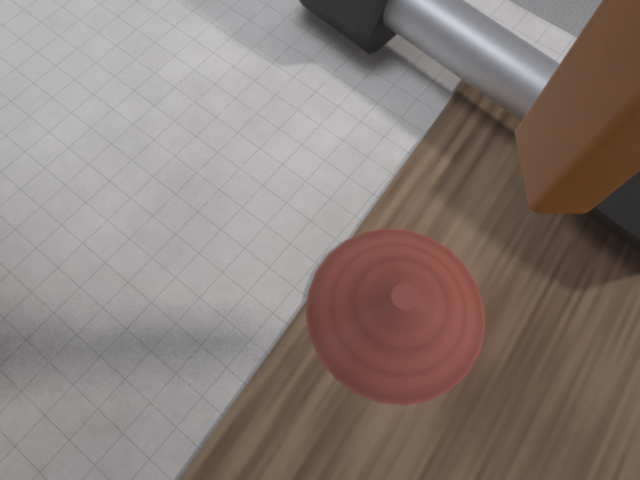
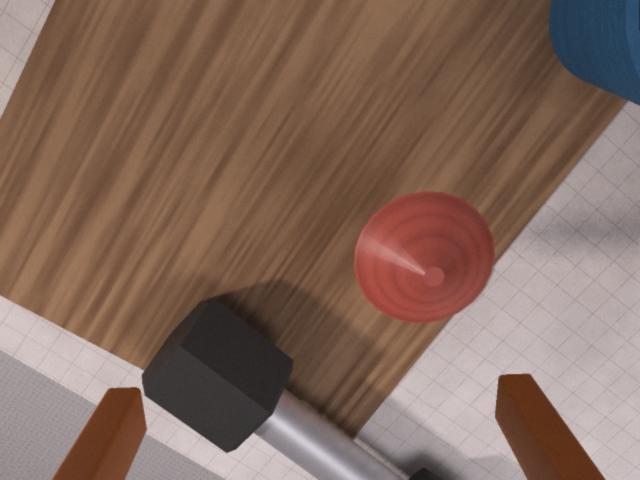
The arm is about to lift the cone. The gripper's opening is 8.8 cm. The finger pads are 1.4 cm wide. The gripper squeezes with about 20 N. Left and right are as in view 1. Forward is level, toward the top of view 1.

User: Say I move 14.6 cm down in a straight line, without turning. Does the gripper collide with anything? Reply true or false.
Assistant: true
